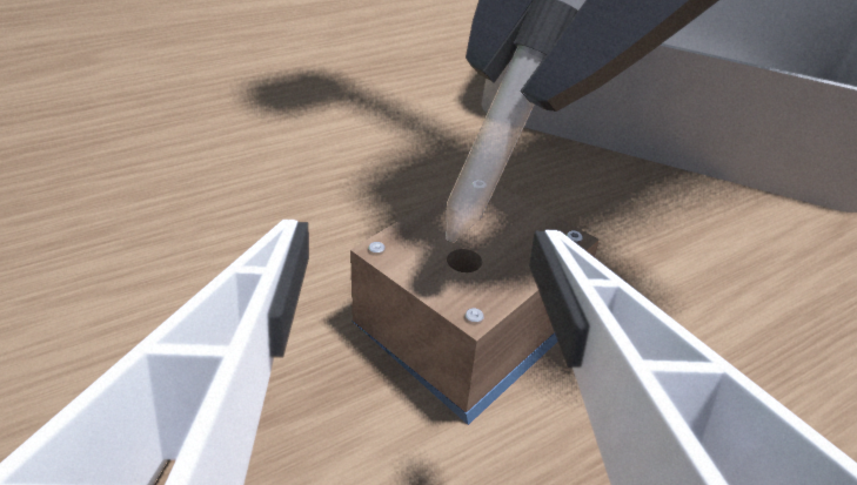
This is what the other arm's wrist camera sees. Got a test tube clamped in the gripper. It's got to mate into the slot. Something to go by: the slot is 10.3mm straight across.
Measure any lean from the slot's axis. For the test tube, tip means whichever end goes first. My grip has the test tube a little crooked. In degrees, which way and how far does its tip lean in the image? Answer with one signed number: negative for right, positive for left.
19°
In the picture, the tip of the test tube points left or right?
left
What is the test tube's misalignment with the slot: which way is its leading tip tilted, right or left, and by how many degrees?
Left, 19 degrees
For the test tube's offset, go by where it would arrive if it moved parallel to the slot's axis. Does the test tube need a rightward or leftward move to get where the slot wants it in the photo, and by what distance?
Rightward, 4.5 mm
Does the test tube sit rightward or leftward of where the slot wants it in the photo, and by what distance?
Leftward, 4.5 mm
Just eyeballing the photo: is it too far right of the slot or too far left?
It's too far left.
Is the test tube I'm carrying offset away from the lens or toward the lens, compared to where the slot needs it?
It's offset toward the lens.
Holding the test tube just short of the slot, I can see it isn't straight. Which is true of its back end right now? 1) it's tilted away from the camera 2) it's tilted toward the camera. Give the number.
1
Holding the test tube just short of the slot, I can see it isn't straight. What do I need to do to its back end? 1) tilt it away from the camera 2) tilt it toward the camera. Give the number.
2
